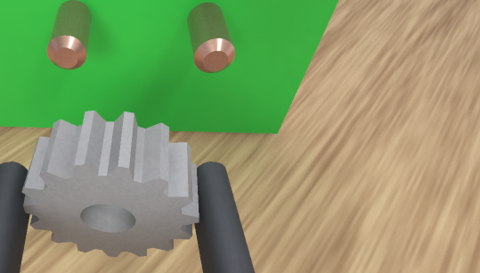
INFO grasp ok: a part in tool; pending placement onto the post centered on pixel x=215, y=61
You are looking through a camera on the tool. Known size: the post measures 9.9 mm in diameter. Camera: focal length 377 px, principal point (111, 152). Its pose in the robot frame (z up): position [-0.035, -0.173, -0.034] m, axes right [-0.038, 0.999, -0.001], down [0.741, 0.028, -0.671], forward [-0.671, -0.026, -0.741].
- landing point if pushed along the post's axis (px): (118, 77)
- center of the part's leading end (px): (114, 168)

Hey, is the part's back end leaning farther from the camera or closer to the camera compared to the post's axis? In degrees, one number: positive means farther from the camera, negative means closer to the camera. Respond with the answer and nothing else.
2

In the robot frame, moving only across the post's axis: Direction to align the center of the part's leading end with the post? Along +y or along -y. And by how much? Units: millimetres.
+y, 23.5 mm

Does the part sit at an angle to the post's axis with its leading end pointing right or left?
right

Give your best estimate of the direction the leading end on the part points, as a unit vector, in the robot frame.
[-1.00, 0.07, 0.05]

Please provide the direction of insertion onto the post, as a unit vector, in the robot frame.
[-1.00, 0.00, 0.00]
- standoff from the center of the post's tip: 30.0 mm

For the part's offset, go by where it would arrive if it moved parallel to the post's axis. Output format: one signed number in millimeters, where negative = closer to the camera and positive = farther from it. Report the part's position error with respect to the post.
0.9
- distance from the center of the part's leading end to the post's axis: 24.1 mm
